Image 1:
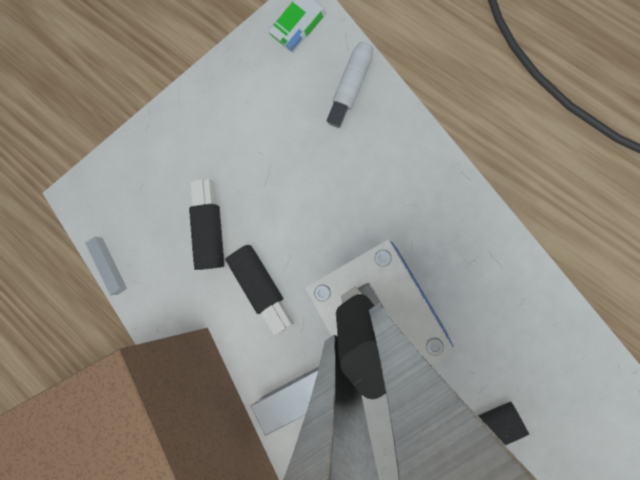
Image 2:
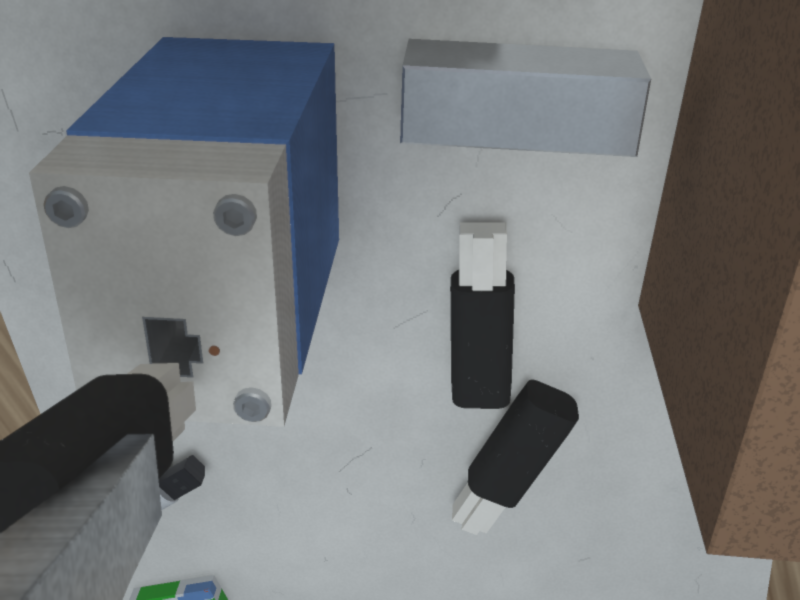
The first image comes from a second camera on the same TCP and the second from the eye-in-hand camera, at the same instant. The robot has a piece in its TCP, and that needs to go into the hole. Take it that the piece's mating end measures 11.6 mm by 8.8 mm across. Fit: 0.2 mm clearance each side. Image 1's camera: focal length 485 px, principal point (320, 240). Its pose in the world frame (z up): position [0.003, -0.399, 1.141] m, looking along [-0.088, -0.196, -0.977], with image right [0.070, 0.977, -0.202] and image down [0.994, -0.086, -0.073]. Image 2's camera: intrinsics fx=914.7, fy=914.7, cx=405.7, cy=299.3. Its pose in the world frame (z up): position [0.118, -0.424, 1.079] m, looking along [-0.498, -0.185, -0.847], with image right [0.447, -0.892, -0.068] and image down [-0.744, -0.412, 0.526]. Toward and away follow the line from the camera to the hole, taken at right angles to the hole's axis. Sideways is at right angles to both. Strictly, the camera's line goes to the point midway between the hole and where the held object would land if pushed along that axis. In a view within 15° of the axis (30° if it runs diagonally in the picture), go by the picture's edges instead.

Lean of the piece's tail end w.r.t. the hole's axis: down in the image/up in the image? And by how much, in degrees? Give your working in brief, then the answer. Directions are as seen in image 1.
Tip at (357, 302)
50 mm back along its center line: (370, 367)
If it were straight, that would be at (333, 311)
The difference has a component of 56.1 px down in the image
At about 3.71 px/mm, that's 56.1 / 3.71 = 15.1 mm
Its tail end leans asin(15.1 / 50) = 18° that way, so its tip points up in the image
Final answer: 18 degrees down
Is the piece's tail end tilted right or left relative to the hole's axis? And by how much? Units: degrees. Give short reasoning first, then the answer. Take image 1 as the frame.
Tip at (357, 302)
50 mm back along its center line: (370, 367)
If it were straight, that would be at (333, 311)
The difference has a component of 35.1 px right
At about 3.64 px/mm, that's 35.1 / 3.64 = 9.6 mm
Its tail end leans asin(9.6 / 50) = 11° that way, so its tip points left
Final answer: 11 degrees right
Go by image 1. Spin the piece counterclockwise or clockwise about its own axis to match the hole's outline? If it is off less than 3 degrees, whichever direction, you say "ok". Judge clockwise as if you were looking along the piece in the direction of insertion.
clockwise
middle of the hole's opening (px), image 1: (368, 299)
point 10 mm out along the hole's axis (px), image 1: (365, 301)
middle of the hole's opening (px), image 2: (168, 347)
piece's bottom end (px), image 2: (163, 396)
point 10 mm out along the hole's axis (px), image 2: (151, 381)
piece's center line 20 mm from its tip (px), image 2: (118, 435)
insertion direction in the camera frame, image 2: [0.07, -0.53, 0.85]
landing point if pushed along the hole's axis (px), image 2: (183, 353)
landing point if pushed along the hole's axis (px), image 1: (361, 300)
